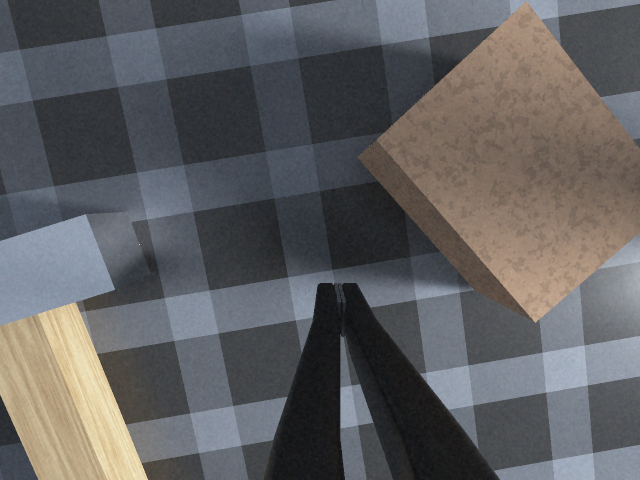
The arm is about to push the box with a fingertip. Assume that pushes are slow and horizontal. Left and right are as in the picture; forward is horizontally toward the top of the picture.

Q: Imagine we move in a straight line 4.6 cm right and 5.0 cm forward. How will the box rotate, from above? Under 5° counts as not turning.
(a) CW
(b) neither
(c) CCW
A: a

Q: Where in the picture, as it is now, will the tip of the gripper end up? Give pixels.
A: (474, 152)

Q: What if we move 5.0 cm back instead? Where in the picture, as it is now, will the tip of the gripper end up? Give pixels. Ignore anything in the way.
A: (336, 433)

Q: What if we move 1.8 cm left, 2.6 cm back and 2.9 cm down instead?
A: (289, 339)
